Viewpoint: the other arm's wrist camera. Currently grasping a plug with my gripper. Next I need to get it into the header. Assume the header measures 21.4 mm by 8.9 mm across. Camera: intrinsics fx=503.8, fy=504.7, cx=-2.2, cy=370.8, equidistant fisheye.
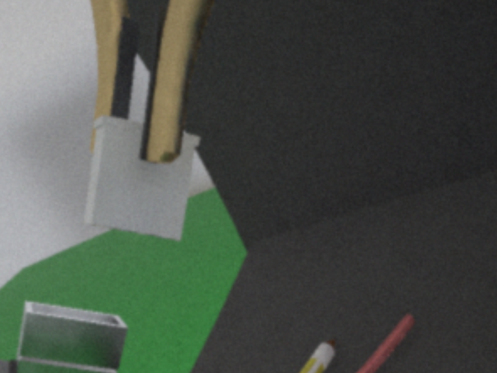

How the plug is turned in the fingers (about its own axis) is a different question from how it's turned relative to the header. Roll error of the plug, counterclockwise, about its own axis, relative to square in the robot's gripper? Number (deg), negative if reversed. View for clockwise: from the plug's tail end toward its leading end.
-23.3

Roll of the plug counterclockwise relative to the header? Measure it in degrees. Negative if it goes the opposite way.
2.9

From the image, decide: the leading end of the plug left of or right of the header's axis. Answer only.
Right

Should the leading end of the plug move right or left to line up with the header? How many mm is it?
Left, 9.5 mm

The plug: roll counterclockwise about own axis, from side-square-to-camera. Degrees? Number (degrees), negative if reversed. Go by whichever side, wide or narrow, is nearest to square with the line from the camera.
16.6
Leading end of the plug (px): (131, 231)
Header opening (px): (75, 314)
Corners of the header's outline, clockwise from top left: (31, 303), (114, 316), (121, 325), (32, 311)
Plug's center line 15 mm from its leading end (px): (141, 167)
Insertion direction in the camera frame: [-0.14, 0.93, 0.34]
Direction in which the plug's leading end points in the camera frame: [-0.12, 0.93, 0.34]
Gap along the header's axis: 22.3 mm
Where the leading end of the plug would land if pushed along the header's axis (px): (113, 324)
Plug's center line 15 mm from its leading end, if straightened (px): (142, 167)
